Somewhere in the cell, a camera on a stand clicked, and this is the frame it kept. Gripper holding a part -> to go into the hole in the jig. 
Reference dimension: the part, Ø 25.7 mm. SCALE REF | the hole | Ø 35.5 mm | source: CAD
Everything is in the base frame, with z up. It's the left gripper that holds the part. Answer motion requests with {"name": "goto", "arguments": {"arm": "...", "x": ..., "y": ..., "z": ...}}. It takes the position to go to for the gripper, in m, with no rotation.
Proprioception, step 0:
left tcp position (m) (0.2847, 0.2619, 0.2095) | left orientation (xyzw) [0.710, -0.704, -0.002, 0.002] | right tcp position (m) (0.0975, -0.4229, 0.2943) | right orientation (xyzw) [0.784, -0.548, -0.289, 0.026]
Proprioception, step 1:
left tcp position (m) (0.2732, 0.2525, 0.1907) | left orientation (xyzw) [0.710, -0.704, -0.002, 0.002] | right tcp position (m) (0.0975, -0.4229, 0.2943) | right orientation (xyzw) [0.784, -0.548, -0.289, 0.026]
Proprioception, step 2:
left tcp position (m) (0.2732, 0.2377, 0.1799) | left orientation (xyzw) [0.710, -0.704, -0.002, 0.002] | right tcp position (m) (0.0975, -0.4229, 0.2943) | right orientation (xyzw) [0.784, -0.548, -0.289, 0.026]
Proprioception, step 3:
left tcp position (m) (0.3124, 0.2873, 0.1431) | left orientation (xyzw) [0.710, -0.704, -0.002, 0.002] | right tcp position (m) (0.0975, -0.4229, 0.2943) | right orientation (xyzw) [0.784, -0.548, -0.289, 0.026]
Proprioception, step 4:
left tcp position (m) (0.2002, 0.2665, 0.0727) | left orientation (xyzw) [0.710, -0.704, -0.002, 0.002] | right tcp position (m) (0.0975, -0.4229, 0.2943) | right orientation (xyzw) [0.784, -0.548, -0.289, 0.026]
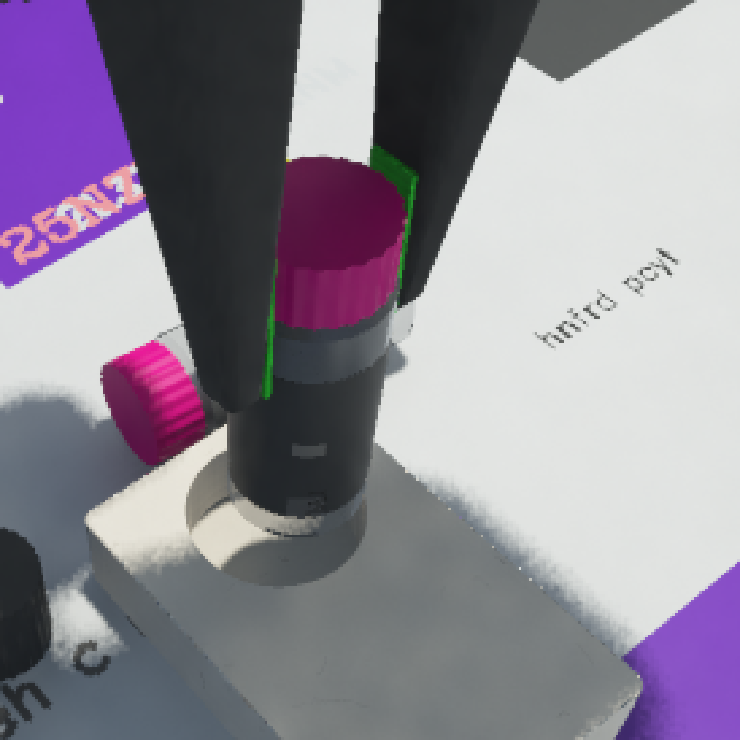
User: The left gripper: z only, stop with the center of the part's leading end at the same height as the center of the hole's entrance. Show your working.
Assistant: Now at (0.2002, 0.2665, 0.0727)
Move by (0.0000, 0.0000, -0.0114)
x: 0.2002 + 0.0000 = 0.2002
y: 0.2665 + 0.0000 = 0.2665
z: 0.0727 - 0.0114 = 0.0613
So: {"name": "goto", "arguments": {"arm": "left", "x": 0.2002, "y": 0.2665, "z": 0.0613}}

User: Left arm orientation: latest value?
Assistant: [0.710, -0.704, -0.002, 0.002]

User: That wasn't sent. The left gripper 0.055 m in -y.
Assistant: {"name": "goto", "arguments": {"arm": "left", "x": 0.2002, "y": 0.2115, "z": 0.0727}}
